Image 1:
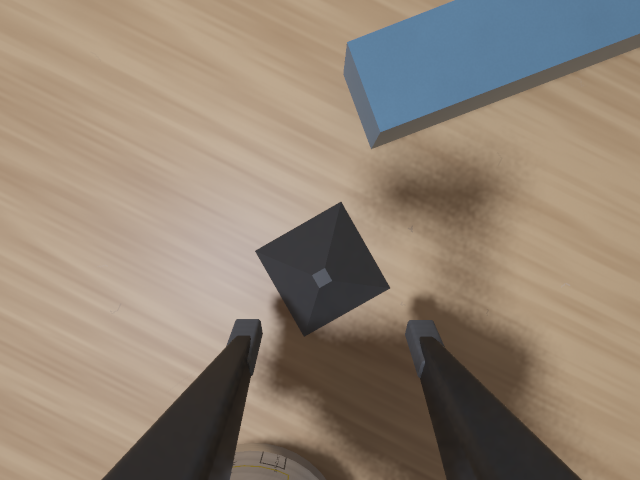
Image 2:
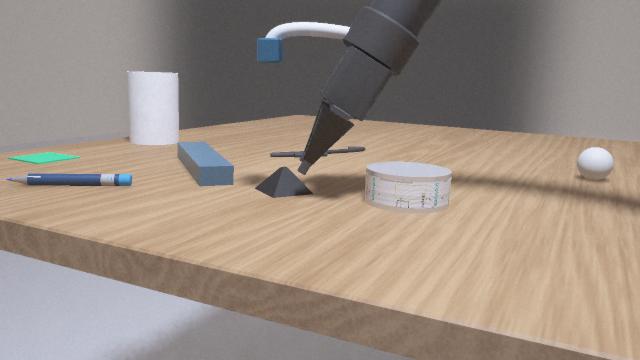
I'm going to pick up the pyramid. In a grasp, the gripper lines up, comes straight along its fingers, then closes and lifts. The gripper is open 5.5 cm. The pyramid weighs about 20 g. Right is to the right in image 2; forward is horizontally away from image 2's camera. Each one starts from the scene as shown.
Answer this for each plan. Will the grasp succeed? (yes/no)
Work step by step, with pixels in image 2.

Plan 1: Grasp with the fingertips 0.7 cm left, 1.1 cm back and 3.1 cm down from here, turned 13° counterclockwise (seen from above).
Open fingertips: [289, 190] and [298, 202]
Their height above the table: -0.4 cm
Way in: a finger hits the pyramid at [291, 179].
Answer: no

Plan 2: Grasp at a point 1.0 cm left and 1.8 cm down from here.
Open fingertips: [292, 177] and [290, 188]
Their height above the table: 0.8 cm
Way in: clear.
The fingers overlap it by 1.1 cm from their tips.
They meet a corner or a slope.
That's too steep for friction to hold.
Answer: no
